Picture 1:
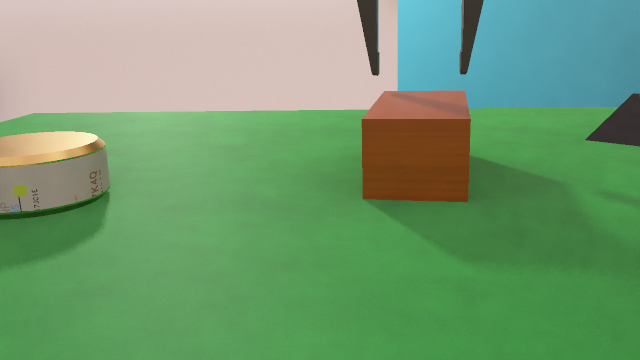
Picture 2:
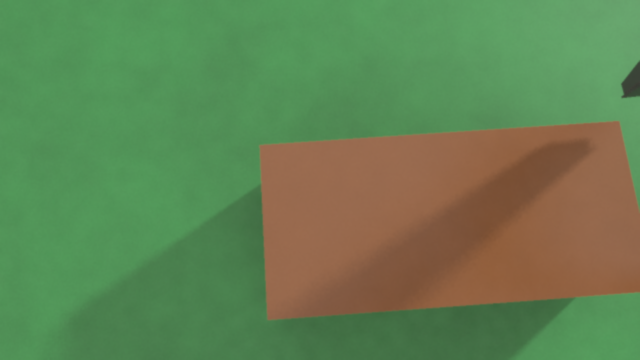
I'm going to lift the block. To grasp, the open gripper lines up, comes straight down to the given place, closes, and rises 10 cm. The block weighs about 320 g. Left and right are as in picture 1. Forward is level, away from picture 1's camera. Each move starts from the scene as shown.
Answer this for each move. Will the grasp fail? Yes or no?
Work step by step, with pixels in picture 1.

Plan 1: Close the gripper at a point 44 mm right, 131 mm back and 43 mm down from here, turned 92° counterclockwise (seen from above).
Open fingertips: (543, 184) and (522, 158)
Their height above the table: 16 mm
Way in: clear.
Between the pads: nothing. They close 24 mm to the side of it.
Answer: Yes

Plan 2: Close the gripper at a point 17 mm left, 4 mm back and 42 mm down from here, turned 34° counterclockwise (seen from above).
Open fingertips: (362, 135) and (430, 127)
Their height above the table: 17 mm
Way in: clear.
The fingers overlap it by 30 mm from their tips.
They meet a corner or a slope.
That's too steep for friction to hold.
Answer: Yes
